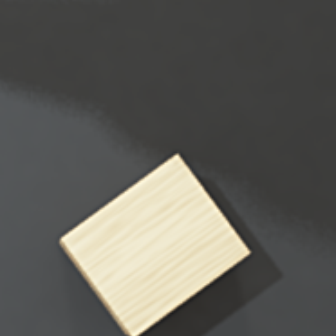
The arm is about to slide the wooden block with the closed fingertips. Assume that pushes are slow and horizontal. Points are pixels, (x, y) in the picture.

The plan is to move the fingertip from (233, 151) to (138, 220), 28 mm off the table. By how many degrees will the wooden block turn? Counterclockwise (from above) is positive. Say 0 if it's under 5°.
26
